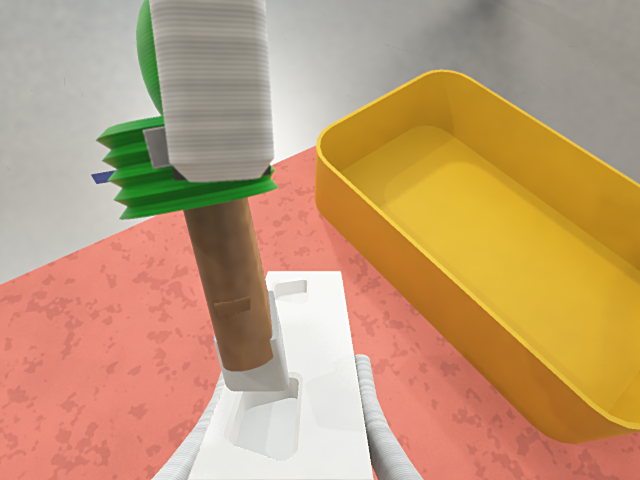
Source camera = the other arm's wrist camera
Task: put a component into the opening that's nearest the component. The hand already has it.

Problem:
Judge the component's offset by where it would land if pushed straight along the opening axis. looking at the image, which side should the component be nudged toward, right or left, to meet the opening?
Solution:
right
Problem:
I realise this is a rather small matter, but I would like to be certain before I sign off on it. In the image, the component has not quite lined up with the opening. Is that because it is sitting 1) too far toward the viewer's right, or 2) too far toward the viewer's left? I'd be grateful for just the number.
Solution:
2
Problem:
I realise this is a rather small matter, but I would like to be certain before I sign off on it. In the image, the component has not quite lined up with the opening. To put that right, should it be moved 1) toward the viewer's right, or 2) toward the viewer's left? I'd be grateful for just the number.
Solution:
1
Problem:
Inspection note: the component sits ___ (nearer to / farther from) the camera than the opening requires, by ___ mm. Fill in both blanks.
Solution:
Nearer to, 4.5 mm
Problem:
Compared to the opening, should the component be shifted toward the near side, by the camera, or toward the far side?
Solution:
Toward the far side, 4.5 mm.
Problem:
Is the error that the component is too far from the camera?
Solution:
No
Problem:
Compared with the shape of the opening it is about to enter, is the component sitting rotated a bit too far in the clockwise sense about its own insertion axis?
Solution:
No
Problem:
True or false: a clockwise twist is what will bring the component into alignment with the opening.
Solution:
True
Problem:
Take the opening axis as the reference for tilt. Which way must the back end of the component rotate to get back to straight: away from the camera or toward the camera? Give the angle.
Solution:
Toward the camera, 3°
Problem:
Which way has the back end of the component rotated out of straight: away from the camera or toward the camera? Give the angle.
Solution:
Away from the camera, 3°
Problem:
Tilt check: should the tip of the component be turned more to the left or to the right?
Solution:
left
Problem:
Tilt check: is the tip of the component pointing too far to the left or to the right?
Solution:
right
